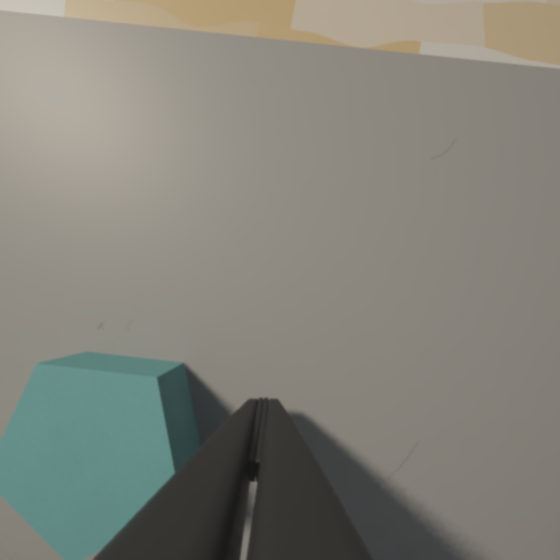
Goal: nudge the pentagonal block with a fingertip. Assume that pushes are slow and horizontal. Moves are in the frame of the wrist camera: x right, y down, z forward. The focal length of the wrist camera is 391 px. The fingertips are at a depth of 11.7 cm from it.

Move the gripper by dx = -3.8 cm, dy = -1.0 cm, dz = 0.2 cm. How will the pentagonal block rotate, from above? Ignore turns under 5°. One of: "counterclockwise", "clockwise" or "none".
counterclockwise

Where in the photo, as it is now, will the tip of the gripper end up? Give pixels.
[139, 369]

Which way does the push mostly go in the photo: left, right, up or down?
left

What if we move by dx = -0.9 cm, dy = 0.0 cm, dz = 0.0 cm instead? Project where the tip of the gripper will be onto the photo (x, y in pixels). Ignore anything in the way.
[233, 406]
